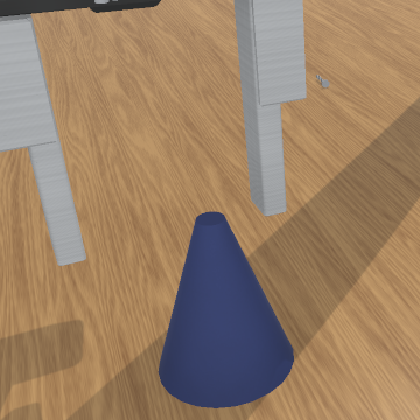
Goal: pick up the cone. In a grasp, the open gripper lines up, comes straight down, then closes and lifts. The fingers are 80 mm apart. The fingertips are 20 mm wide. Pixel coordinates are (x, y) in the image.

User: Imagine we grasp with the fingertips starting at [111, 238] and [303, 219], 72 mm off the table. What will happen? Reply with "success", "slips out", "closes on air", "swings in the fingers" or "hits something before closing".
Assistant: success
